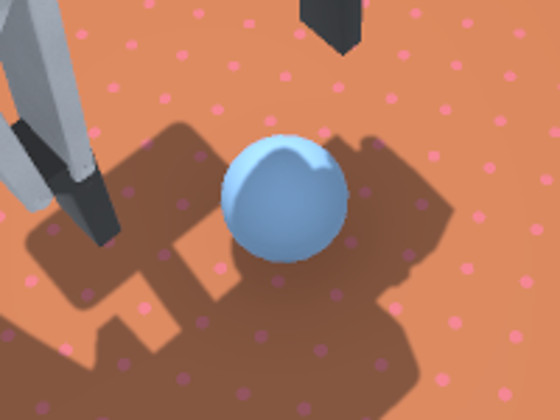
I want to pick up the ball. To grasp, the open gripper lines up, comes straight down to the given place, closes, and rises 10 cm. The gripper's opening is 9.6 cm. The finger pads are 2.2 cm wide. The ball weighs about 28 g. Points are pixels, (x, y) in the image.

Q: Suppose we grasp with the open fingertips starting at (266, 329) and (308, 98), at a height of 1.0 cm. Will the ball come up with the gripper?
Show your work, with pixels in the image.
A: Way in: clear.
The fingers overlap it by 3.5 cm from their tips.
Width at the pads: 4.4 cm
Once gripped, the pads press on it head-on.
Weight: about 28 g
Center of mass: (284, 198), 0.0 cm horizontally from the middle of where it's gripped
The pads can hold that.
Answer: Yes
